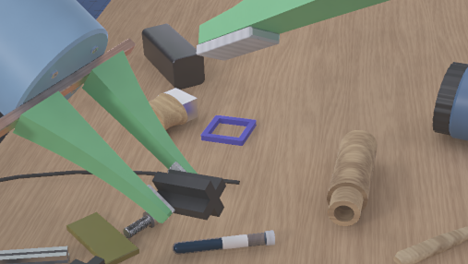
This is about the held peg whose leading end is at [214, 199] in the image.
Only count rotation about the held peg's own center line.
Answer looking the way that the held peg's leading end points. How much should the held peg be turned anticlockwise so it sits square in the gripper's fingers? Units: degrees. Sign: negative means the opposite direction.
21

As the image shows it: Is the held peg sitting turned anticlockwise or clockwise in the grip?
anticlockwise

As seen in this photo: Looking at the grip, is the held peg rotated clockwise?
no

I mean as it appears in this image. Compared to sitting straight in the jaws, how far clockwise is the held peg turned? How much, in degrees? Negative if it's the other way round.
-21
